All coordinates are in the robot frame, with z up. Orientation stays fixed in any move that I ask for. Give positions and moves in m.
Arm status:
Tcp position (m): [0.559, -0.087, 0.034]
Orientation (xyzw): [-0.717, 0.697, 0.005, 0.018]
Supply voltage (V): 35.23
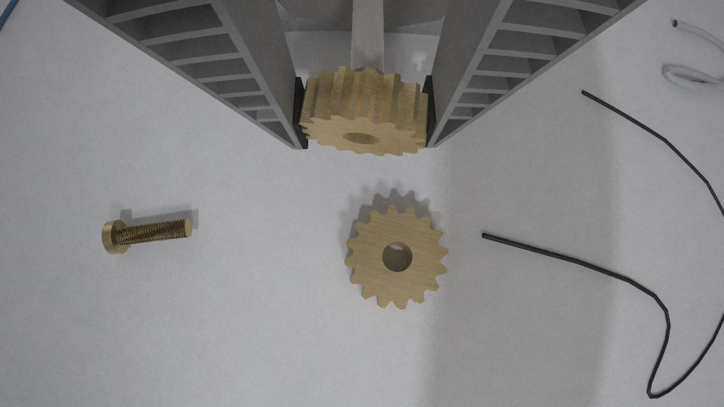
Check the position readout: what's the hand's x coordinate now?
0.559 m

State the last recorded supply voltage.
35.23 V
